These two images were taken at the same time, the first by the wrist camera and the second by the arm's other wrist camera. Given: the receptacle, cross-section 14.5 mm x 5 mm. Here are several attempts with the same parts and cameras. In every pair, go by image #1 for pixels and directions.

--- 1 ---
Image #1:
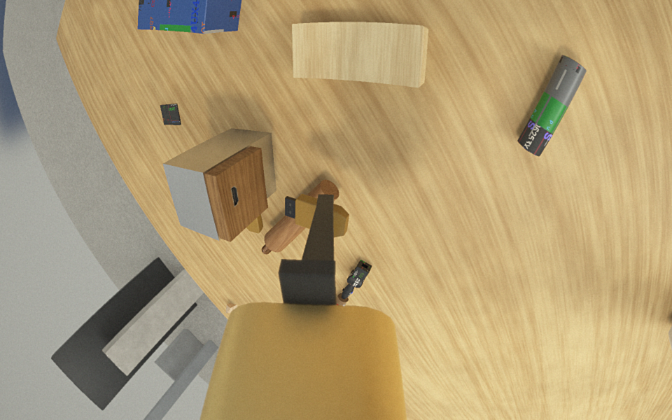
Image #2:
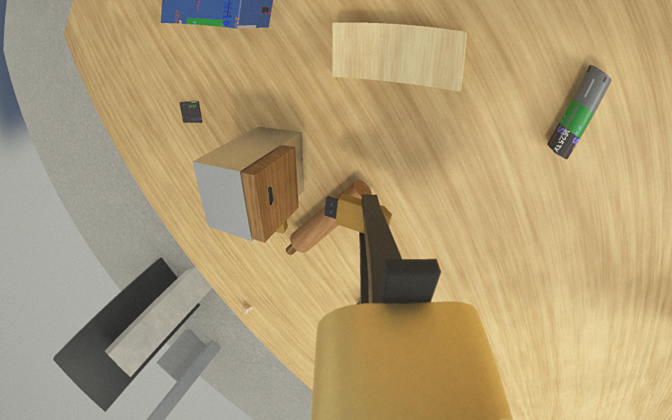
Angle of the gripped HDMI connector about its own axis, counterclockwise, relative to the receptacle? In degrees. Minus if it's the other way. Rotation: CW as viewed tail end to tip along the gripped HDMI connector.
0.0
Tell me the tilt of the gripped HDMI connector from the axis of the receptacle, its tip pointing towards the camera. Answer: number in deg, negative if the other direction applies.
3.0
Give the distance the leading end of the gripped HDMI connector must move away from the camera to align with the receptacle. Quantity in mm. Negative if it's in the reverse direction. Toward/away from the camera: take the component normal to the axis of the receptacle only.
-3.8
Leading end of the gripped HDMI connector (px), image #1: (286, 205)
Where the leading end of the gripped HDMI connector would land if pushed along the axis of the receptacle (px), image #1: (239, 192)
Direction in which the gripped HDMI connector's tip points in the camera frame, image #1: [-0.92, -0.29, 0.27]

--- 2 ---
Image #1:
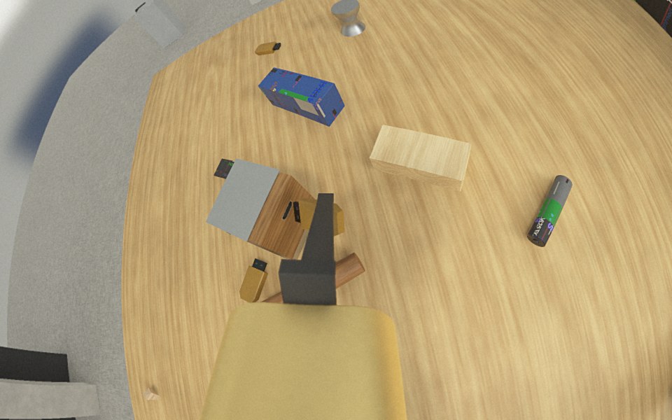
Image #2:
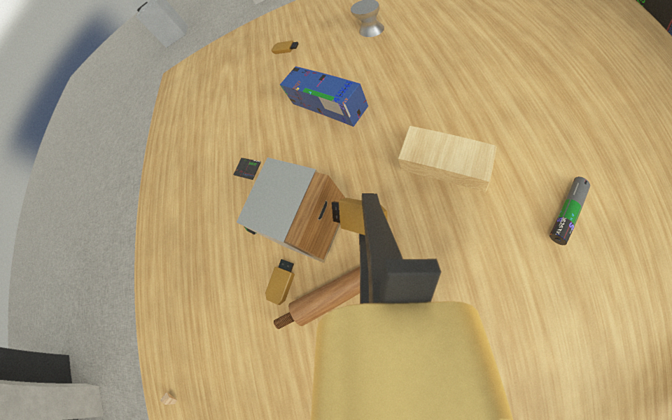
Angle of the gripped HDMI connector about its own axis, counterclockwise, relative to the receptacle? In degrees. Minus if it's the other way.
39.7
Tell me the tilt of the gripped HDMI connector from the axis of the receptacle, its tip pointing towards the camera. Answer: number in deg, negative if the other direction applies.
-19.6
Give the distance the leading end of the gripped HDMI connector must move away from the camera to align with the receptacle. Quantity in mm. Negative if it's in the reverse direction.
8.3
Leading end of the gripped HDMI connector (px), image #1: (296, 210)
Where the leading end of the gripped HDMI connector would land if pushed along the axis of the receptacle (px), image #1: (282, 206)
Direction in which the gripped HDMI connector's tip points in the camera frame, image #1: [-0.72, -0.16, 0.68]

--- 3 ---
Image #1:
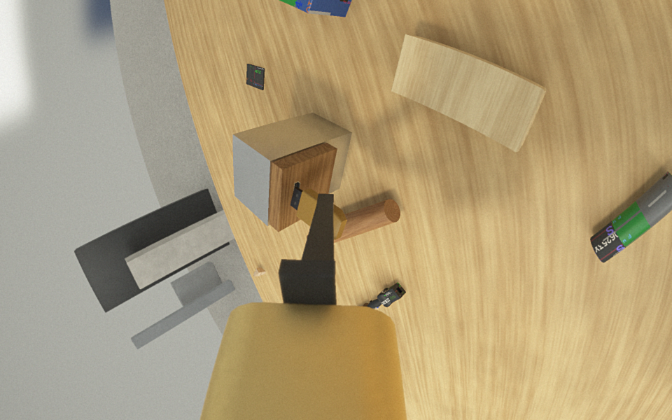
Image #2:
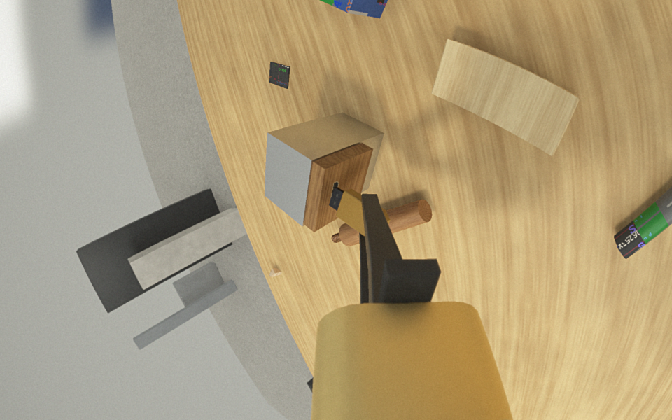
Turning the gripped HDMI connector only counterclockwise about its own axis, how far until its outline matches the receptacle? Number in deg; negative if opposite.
11.1
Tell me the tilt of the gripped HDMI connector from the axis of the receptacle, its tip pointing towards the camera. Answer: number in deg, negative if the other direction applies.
-1.0
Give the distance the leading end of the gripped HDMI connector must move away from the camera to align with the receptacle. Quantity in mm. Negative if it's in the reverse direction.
3.9
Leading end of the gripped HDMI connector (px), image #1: (294, 195)
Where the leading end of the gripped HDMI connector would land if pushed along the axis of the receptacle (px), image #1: (290, 193)
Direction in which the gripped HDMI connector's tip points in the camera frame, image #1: [-0.73, -0.51, 0.45]

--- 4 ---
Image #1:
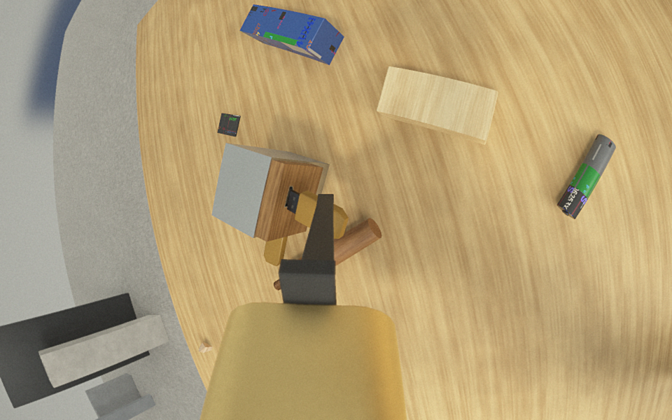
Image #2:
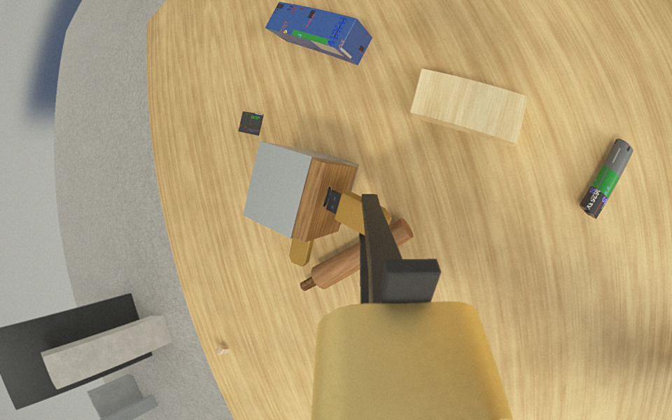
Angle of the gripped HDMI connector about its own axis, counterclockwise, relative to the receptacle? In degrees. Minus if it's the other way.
13.0
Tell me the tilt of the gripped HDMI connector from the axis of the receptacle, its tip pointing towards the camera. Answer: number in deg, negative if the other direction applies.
1.0
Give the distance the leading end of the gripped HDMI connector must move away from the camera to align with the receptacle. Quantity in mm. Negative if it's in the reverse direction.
5.0
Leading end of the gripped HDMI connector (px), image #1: (290, 199)
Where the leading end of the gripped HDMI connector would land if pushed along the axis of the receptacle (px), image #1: (284, 196)
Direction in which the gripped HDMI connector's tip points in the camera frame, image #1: [-0.82, -0.43, 0.37]

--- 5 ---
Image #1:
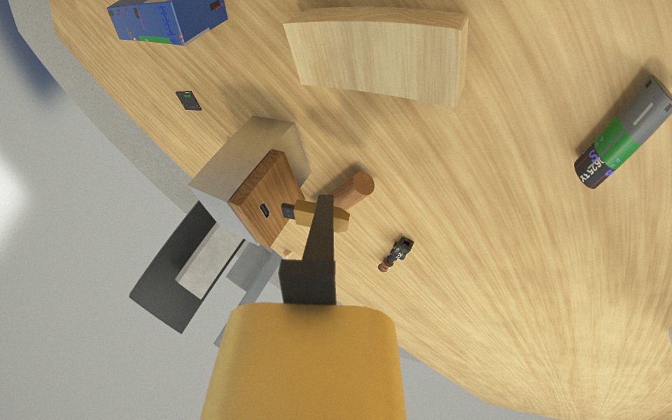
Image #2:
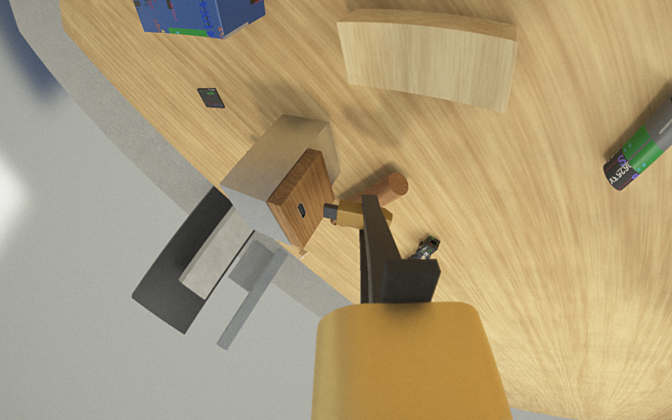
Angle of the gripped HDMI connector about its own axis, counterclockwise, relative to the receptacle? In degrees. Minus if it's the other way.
2.7
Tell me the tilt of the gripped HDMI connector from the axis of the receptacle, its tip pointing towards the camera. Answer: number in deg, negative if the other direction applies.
19.2
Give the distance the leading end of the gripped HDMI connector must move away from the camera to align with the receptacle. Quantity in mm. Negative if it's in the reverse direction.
10.2
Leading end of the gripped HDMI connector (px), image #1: (283, 209)
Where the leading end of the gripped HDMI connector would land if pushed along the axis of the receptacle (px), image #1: (259, 200)
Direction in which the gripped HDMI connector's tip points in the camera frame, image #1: [-0.98, -0.20, 0.07]
